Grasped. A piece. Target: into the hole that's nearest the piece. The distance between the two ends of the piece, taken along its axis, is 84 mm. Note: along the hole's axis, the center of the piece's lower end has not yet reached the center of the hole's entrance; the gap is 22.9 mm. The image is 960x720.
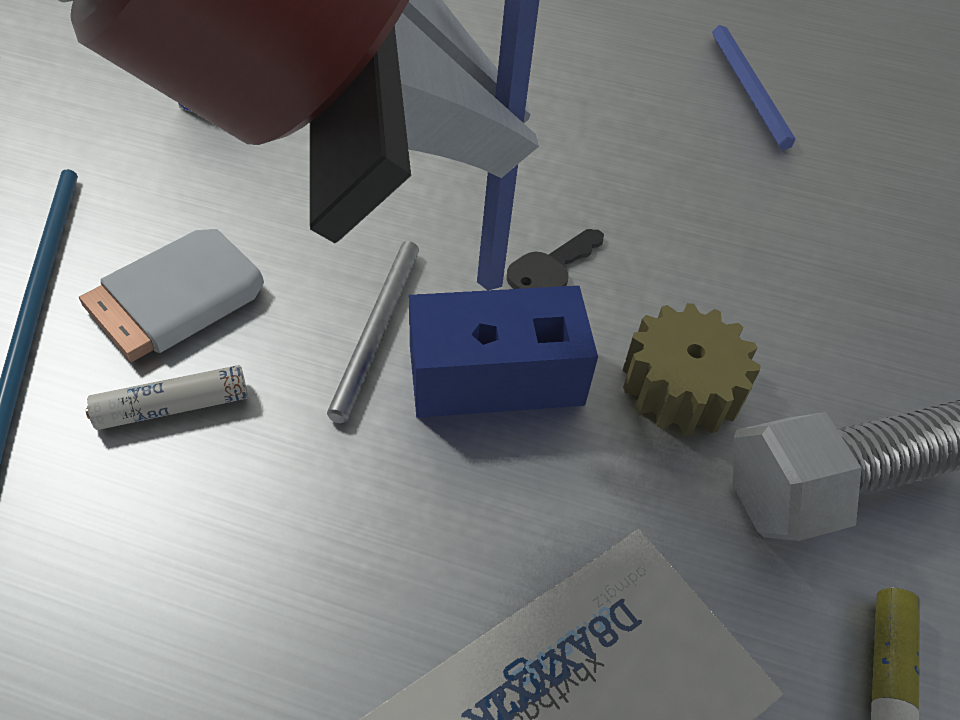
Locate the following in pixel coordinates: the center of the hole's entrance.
[485, 333]

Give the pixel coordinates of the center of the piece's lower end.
[490, 283]

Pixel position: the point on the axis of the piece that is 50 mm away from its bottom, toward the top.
[508, 119]

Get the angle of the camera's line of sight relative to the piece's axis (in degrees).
48.7°

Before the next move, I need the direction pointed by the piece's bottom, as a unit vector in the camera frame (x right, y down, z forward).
[-0.08, 0.68, 0.73]

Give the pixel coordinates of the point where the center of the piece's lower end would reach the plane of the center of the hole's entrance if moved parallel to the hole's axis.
[485, 336]

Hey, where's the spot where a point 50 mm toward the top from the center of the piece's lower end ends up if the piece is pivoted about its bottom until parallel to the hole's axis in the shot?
[504, 131]

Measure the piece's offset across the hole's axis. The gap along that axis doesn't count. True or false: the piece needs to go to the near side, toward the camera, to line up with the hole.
False

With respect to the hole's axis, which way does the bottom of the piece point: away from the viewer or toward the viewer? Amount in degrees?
Toward, 5.5°

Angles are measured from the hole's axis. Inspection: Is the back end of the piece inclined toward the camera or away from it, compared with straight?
The back end is inclined 5.5° away from the camera.
